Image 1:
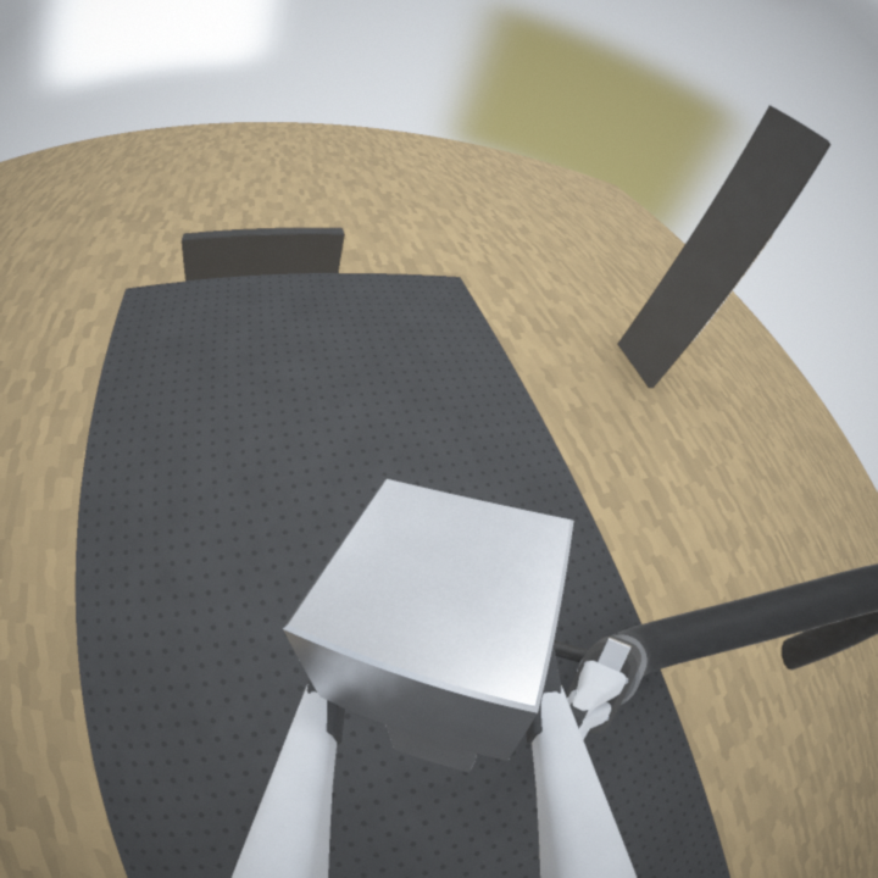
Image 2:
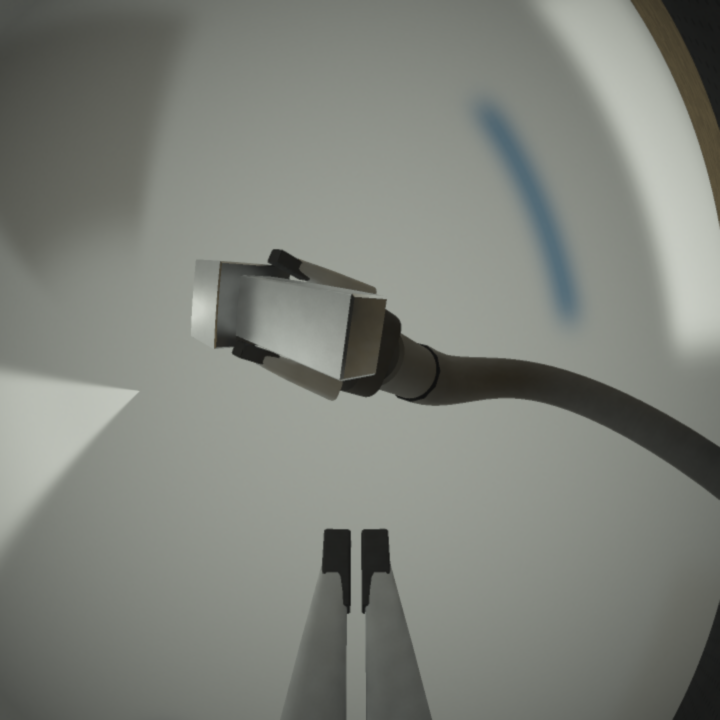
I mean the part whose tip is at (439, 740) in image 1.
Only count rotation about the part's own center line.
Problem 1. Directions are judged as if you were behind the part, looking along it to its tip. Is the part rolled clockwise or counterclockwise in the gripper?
clockwise
